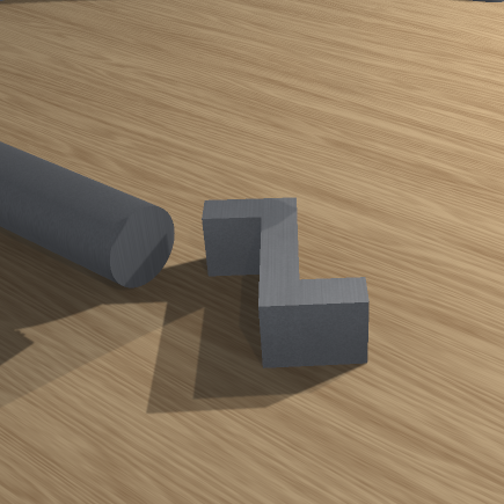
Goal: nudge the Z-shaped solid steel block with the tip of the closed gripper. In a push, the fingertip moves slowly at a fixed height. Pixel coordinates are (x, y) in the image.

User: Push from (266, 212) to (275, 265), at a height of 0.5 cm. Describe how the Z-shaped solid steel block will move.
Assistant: It slides along with almost no turn.
